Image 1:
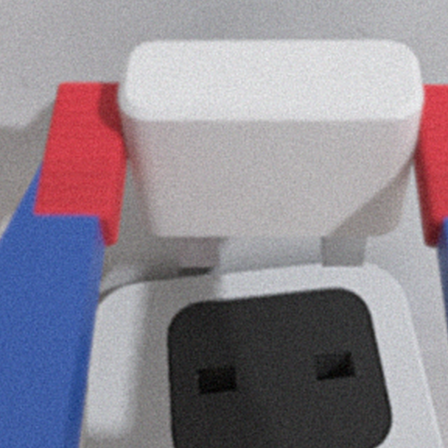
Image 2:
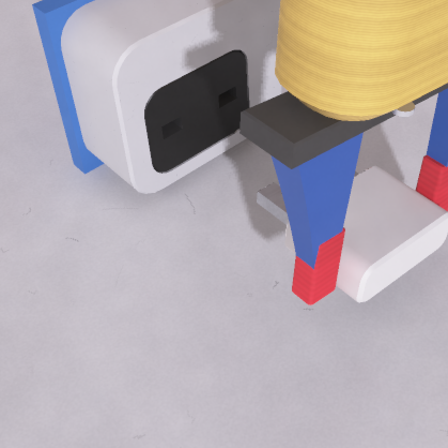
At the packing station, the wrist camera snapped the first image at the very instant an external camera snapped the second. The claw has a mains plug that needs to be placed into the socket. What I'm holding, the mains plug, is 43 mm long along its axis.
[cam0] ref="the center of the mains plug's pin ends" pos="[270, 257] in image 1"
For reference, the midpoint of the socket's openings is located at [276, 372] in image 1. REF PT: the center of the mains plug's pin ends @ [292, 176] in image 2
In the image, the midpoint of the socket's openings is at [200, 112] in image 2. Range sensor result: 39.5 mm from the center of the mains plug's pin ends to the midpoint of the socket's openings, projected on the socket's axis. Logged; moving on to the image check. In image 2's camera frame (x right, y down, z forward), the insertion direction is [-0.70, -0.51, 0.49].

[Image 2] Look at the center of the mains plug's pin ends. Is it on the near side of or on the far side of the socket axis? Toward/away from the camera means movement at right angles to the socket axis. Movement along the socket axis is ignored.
Far side

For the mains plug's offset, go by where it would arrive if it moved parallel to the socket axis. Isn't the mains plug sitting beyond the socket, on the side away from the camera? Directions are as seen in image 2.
Yes

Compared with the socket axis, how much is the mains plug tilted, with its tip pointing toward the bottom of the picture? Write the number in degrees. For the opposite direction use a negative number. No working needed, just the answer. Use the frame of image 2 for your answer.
0

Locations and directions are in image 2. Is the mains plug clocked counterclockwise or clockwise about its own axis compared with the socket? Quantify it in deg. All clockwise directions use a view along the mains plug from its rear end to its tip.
Clockwise, 7°

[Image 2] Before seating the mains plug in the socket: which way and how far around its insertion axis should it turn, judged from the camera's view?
counterclockwise 7°
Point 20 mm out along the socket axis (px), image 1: [277, 321]
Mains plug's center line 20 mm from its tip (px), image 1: [270, 181]
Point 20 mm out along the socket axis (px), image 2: [243, 142]
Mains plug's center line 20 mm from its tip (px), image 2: [343, 212]
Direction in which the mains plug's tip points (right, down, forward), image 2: [-0.71, -0.52, 0.49]
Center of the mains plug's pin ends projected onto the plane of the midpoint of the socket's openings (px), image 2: [203, 113]
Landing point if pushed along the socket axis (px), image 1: [269, 368]

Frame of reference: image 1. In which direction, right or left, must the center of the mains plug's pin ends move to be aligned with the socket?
Right

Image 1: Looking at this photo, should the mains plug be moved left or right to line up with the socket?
It should be moved right.
